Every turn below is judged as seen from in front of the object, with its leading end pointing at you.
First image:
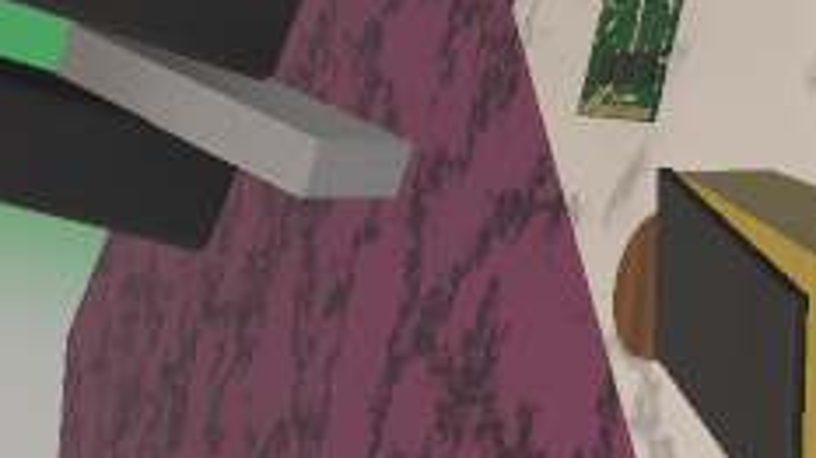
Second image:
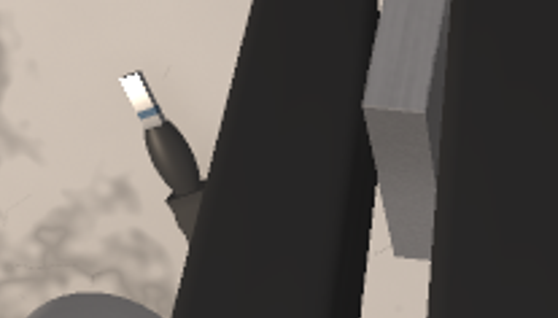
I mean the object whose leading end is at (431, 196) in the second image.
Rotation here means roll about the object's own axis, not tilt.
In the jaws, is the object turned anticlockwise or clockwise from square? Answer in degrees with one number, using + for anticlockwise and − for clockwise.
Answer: +6.7
